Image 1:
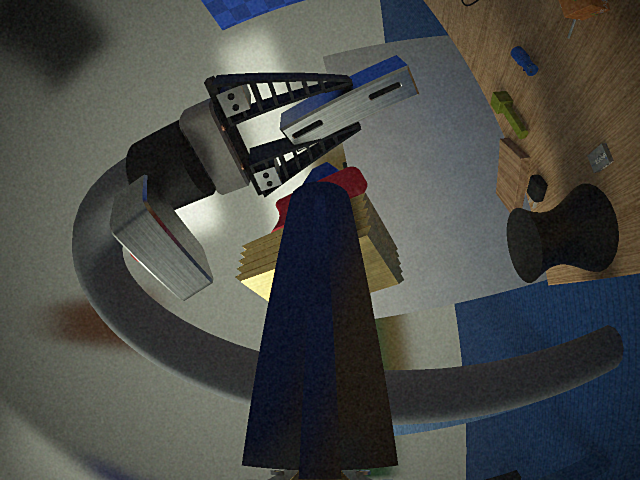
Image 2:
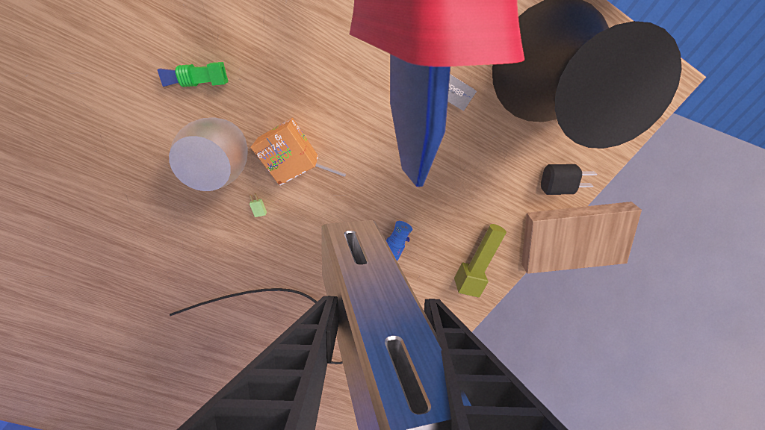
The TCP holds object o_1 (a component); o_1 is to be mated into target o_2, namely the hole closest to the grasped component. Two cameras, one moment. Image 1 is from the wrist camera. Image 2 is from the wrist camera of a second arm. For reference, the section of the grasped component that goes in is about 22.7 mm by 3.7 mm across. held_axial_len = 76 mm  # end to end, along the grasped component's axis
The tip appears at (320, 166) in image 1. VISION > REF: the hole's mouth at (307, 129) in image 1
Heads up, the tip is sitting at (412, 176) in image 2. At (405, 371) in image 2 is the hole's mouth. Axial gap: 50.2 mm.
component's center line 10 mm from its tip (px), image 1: (320, 176)
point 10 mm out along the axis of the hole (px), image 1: (307, 136)
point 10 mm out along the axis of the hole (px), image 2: (409, 342)
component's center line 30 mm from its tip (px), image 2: (418, 15)
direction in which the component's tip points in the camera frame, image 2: [0.00, 0.86, 0.51]
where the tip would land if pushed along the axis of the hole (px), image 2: (393, 350)
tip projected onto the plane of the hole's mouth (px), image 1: (315, 123)

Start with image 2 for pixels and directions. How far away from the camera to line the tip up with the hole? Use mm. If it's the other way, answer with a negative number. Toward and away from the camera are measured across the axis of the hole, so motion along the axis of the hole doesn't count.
-6.1

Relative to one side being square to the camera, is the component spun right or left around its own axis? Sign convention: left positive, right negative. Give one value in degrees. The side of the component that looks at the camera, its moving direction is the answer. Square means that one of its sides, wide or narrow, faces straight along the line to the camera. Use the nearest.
-21

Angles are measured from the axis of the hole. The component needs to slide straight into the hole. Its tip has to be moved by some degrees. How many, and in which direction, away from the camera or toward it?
3 degrees, toward the camera.

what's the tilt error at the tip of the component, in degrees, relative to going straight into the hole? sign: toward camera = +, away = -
-3°

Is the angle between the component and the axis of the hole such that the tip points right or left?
right

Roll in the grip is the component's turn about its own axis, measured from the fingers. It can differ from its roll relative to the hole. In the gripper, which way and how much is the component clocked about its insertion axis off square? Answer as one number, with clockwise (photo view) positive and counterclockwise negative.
-30°

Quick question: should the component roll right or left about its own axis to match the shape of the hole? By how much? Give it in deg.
0 degrees

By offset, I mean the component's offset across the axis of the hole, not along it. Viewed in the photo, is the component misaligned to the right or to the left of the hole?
Left

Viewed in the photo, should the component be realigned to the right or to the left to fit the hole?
Right

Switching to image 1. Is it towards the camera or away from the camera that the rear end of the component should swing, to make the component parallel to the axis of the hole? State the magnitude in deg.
away, 3 degrees

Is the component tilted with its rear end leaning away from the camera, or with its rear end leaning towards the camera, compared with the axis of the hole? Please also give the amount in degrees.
towards, 3 degrees
